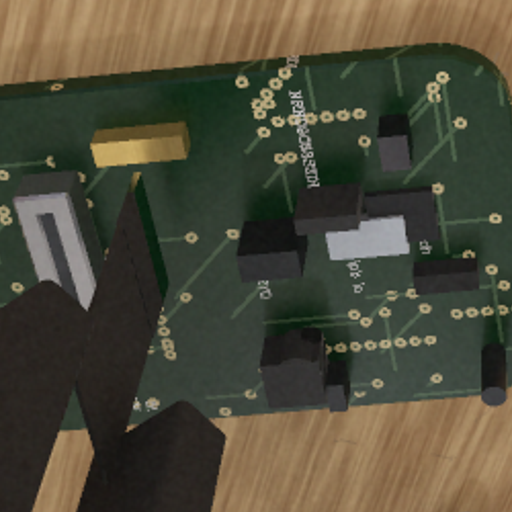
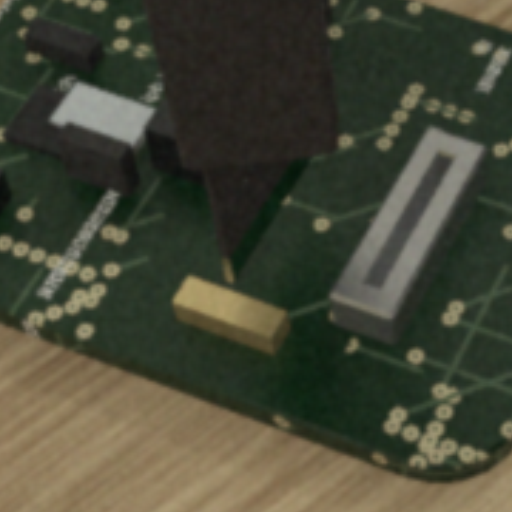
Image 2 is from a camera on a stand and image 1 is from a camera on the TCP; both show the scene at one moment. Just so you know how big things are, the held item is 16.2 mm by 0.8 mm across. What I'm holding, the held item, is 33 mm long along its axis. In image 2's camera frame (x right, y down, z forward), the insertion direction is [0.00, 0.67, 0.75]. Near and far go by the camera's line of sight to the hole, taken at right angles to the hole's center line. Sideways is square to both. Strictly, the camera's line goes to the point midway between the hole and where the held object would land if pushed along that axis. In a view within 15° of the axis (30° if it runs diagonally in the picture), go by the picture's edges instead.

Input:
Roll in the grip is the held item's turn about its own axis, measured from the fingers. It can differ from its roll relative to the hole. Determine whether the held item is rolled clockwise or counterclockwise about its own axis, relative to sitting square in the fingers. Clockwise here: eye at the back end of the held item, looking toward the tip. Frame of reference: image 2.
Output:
clockwise
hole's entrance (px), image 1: [62, 272]
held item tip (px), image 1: [151, 228]
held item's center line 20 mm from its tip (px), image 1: [116, 341]
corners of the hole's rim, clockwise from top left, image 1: [38, 216], [51, 215], [84, 326], [72, 327]
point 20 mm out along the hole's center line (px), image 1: [18, 386]
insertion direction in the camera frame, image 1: [0.00, -0.49, 0.87]
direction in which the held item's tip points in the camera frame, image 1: [0.00, -0.49, 0.87]
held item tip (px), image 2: [270, 217]
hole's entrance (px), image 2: [410, 217]
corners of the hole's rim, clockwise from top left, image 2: [439, 152], [453, 156], [379, 286], [365, 281]
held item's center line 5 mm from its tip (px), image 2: [264, 187]
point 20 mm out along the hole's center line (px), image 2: [395, 90]
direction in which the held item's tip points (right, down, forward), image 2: [0.00, 0.67, 0.75]
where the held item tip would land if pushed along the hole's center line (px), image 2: [271, 222]
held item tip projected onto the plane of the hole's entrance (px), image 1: [153, 224]
